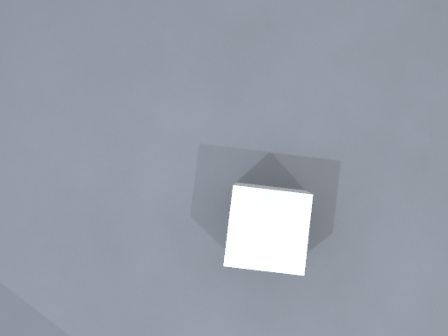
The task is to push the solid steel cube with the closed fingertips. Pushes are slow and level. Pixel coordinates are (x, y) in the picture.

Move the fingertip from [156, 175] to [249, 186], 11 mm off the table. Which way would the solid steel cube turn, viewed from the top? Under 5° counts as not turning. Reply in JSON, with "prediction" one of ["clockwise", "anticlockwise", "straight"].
{"prediction": "clockwise"}
